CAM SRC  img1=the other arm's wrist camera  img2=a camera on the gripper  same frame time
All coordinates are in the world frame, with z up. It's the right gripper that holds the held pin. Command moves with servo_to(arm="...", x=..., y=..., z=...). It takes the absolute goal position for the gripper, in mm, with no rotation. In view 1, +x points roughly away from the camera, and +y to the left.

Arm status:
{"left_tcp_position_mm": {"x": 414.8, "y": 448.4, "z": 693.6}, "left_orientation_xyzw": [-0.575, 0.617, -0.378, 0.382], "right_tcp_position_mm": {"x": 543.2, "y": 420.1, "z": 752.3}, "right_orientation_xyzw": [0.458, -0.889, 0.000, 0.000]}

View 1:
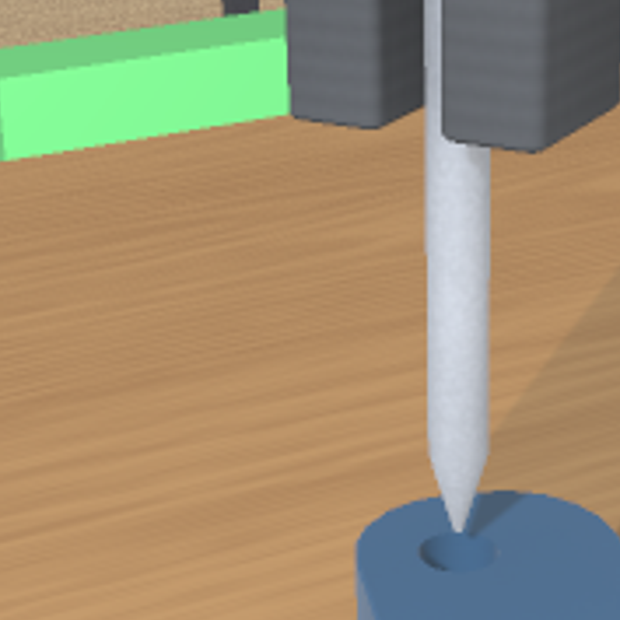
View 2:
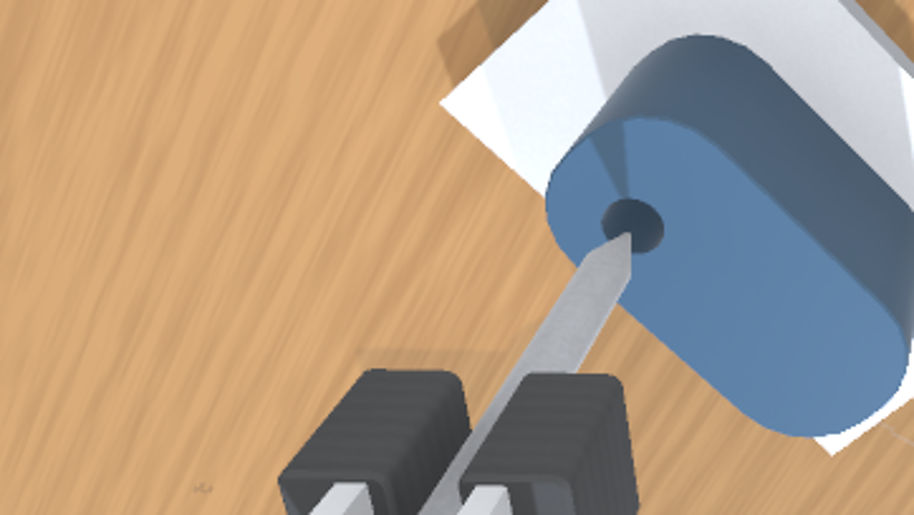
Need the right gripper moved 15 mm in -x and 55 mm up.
servo_to(arm="right", x=528.2, y=420.1, z=807.3)
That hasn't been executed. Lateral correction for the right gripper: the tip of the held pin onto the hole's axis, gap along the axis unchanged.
servo_to(arm="right", x=543.2, y=420.1, z=752.3)
